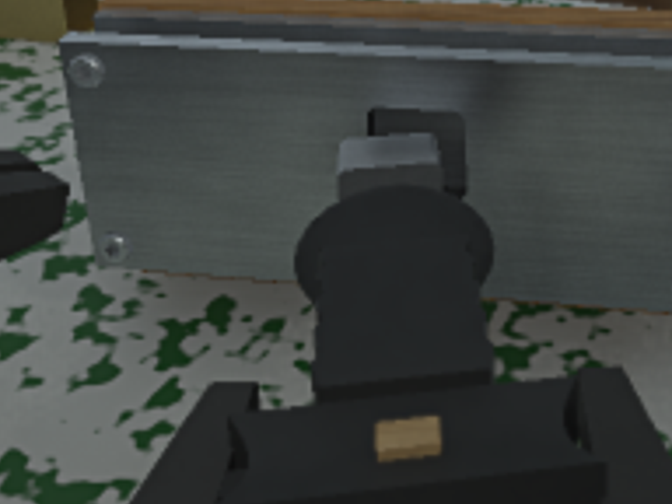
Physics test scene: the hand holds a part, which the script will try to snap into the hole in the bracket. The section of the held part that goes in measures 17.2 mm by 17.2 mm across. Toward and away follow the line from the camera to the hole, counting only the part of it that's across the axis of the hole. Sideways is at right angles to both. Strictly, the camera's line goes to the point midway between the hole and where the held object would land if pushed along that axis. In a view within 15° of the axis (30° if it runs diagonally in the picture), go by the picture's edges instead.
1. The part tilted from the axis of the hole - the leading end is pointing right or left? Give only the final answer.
Left

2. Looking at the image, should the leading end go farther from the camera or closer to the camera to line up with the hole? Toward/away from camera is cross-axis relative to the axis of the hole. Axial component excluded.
Closer

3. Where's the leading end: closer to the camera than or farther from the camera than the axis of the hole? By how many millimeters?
Farther, 4.7 mm

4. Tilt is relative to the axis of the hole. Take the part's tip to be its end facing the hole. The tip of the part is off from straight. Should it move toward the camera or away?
toward
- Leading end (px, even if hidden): (389, 174)
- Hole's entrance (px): (417, 153)
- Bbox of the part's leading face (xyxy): [346, 133, 432, 215]
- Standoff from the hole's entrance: 2.8 mm
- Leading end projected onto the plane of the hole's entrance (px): (393, 167)
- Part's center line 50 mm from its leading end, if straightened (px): (296, 369)
